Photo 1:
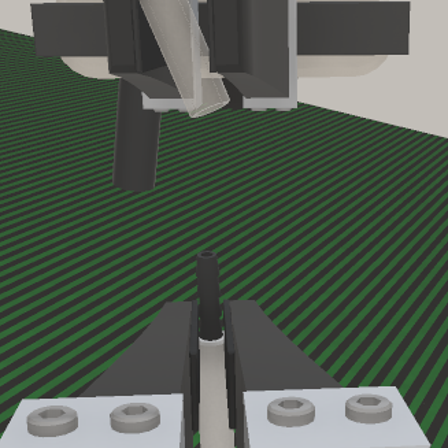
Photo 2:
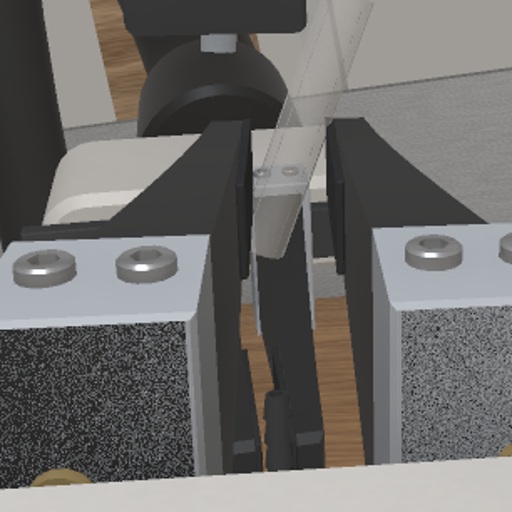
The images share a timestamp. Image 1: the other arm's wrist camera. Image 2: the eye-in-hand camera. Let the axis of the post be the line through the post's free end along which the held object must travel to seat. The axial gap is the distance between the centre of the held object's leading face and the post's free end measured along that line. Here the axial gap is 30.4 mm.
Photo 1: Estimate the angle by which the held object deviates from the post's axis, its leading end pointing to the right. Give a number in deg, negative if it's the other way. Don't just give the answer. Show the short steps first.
Leading end at (210, 109)
20 mm back along its center line: (170, 15)
If it were straight, that would be at (205, 8)
The difference has a component of 35.9 px to the left
At about 5.04 px/mm, that's 35.9 / 5.04 = 7.1 mm
Its rear end leans asin(7.1 / 20) = 21° that way, so its leading end points to the right
Answer: 21
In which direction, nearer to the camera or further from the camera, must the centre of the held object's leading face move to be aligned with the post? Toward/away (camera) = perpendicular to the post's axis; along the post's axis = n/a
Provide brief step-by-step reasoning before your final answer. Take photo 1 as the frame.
Photo 1: leading end at (210, 109), post at (206, 254)
Photo 2: leading end at (259, 249), post at (276, 393)
Let g be the gap along the axis, d the offset away from photo 1's camera, and s the offset to the right in photo 1
s ≈ 2.5 mm
In photo 1 it looks 30.3 mm out along the axis: 0.93 g + 0.36 d = 30.3
In photo 2 it looks 26.1 mm out along the axis: 0.93 g - 0.37 d - 0.03 s = 26.1
Solving: g = 30.4 mm, d = 5.7 mm
Answer: Nearer
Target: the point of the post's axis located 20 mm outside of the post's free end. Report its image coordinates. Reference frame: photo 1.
(201, 165)
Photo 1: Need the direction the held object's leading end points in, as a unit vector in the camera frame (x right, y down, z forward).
[0.36, 0.84, 0.40]
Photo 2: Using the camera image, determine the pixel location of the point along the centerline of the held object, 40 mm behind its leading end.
(332, 43)
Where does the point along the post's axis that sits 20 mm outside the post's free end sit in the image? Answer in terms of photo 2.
(272, 294)
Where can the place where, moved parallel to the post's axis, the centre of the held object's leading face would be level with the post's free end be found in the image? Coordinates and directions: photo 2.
(265, 405)
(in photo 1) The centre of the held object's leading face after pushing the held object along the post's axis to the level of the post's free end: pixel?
(217, 245)
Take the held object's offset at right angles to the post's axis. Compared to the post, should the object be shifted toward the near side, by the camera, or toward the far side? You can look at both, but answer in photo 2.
Toward the far side, 5.5 mm.
